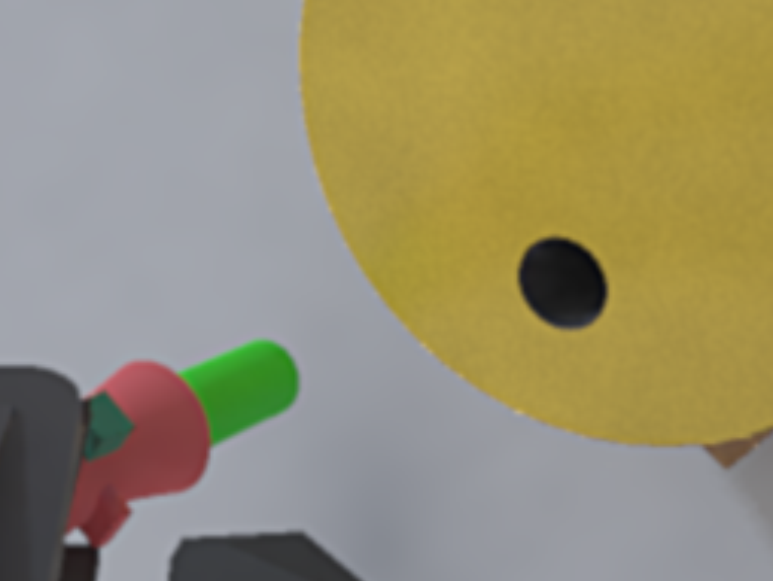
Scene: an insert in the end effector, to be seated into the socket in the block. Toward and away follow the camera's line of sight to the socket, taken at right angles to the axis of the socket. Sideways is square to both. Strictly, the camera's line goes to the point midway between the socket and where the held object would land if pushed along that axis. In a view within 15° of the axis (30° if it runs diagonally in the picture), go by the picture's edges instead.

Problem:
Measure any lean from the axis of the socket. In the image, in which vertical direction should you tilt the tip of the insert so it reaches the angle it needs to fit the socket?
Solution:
Up

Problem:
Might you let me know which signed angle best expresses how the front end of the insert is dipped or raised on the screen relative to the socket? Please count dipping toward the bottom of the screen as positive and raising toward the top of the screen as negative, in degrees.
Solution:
+5°

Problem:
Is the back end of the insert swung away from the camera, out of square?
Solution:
No

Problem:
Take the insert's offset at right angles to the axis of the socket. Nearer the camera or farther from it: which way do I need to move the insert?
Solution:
Nearer the camera.

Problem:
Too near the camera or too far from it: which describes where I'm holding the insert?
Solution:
Too far from it.

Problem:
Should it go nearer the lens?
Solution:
Yes
